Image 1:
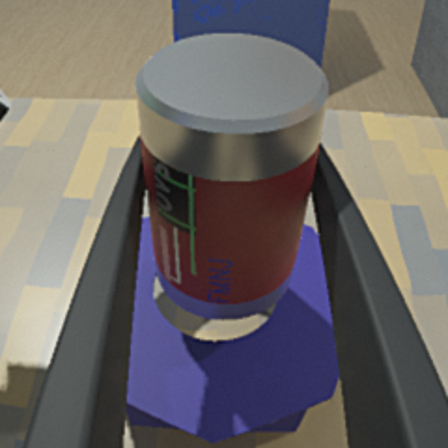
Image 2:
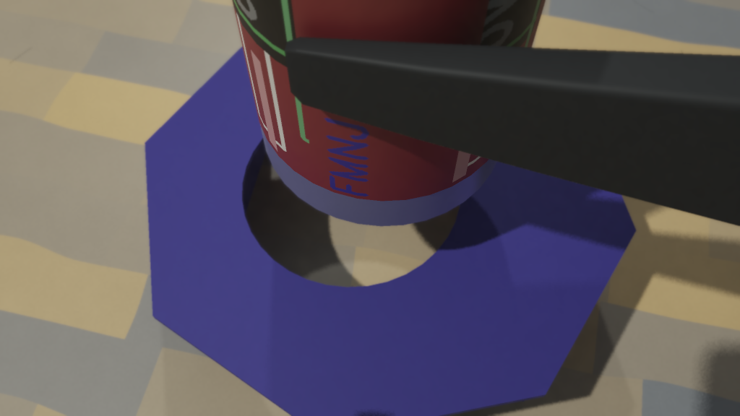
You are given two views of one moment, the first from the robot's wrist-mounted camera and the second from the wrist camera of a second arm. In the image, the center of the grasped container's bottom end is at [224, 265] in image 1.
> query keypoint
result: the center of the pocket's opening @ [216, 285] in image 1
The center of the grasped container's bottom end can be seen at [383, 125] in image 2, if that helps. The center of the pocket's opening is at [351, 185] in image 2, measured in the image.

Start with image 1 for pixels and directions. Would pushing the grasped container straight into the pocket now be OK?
No. Move the grasped container 2.8 mm to the left and 6.2 mm away from the viewer. Then guide it straight in.
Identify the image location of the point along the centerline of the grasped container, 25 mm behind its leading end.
[226, 215]
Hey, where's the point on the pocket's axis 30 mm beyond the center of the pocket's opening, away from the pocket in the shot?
[217, 234]
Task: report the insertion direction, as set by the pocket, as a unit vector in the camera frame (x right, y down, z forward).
[0.00, 0.76, 0.65]
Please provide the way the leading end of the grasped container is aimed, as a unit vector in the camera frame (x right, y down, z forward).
[0.00, 0.76, 0.65]
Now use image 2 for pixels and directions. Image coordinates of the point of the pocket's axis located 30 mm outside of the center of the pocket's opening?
[348, 103]
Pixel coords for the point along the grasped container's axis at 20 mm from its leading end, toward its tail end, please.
[385, 58]
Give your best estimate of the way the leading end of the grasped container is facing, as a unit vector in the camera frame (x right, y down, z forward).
[-0.01, 0.49, 0.87]
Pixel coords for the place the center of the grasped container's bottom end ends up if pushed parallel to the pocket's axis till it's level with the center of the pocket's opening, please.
[381, 180]
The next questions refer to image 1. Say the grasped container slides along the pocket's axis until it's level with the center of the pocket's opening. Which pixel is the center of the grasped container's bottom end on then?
[222, 299]
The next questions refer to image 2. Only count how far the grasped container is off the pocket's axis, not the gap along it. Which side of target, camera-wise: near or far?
Far.
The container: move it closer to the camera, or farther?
Closer
